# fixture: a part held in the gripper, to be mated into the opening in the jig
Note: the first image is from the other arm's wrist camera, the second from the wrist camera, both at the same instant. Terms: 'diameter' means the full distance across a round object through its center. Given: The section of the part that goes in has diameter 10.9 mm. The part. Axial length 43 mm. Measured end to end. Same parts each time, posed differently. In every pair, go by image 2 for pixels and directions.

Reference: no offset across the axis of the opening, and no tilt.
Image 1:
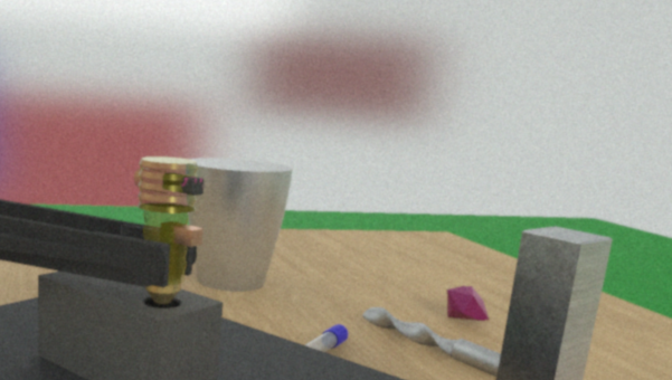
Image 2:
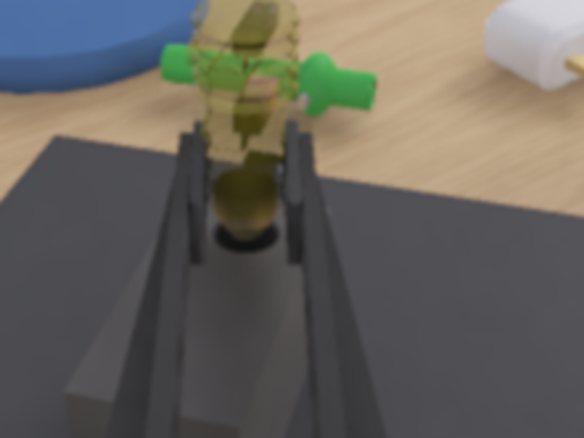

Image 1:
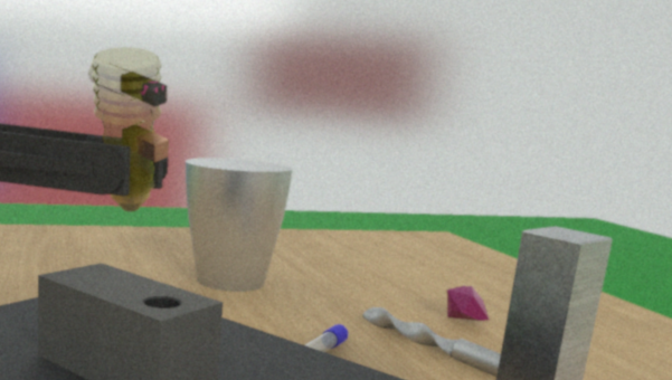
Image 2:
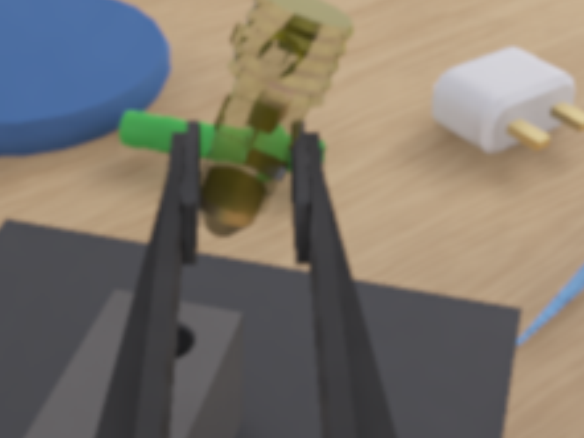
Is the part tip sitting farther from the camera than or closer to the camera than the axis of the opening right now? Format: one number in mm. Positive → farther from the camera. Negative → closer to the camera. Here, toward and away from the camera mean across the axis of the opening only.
-6

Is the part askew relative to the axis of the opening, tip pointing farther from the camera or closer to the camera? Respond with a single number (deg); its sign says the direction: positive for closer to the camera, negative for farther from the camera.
8

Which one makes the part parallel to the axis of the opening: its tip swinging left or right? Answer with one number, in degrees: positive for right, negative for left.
20

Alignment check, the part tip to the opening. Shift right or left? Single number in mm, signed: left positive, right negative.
11
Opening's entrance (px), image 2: (164, 339)
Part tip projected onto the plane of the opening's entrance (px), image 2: (220, 360)
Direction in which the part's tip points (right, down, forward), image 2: [-0.34, 0.86, 0.37]
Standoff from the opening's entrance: 30 mm

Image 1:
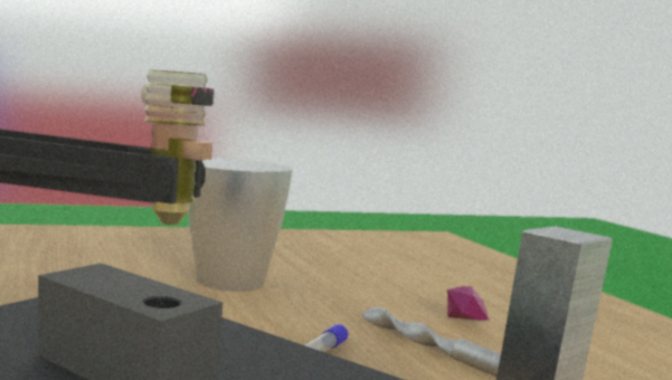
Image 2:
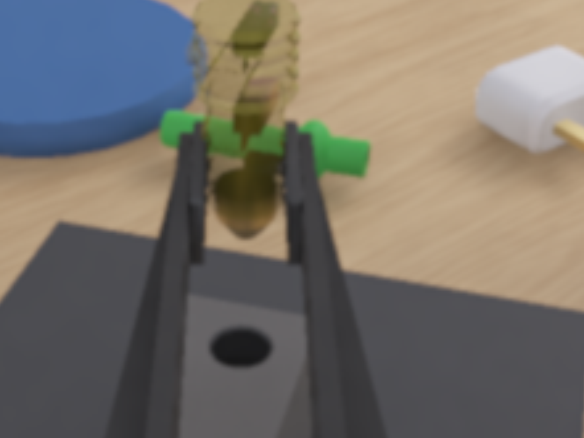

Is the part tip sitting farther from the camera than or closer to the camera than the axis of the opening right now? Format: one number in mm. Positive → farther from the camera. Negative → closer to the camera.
2

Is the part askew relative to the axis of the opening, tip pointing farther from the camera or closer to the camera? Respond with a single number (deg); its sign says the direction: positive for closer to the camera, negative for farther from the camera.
0

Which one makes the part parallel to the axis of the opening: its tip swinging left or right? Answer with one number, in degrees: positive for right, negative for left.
0

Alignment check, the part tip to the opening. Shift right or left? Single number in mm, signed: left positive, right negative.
1
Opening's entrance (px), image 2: (240, 346)
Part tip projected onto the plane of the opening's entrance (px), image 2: (245, 340)
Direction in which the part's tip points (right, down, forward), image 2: [0.00, 0.85, 0.53]
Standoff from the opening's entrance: 25 mm

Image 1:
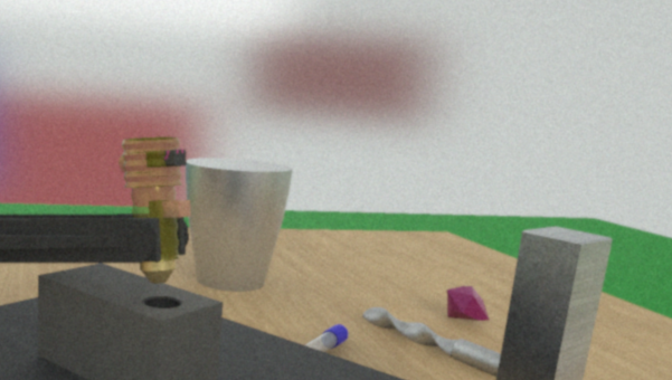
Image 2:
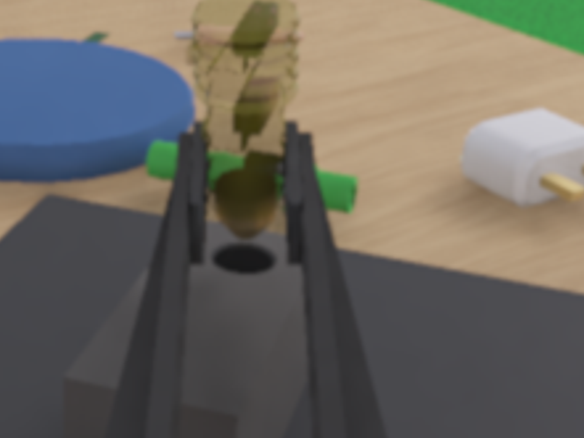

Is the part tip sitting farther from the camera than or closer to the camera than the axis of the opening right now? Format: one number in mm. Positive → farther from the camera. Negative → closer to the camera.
-2

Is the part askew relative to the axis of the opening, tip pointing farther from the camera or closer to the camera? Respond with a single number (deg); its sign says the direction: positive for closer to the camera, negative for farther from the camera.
-9

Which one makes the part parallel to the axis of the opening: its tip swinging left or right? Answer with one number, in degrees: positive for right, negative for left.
-3

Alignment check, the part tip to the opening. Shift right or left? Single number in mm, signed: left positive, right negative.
0
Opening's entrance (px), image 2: (243, 257)
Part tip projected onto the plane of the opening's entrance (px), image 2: (243, 262)
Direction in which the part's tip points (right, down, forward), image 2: [0.00, 0.85, 0.53]
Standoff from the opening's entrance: 6 mm
